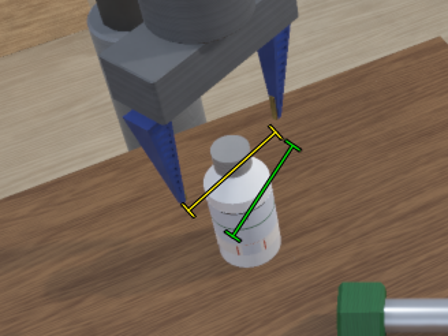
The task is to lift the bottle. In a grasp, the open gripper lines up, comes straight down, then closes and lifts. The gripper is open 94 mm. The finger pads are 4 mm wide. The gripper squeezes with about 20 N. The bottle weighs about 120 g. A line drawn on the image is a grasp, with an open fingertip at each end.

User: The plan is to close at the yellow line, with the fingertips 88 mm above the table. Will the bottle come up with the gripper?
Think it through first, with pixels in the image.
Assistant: Open fingertips: (188, 210) and (275, 132)
Way in: clear.
The fingers overlap it by 19 mm from their tips.
Width at the pads: 28 mm
Once gripped, the pads press on it about 20° from head-on.
Weight: about 120 g
Center of mass: (242, 205), 2 mm horizontally from the middle of where it's gripped
The pads can hold that.
Answer: Yes
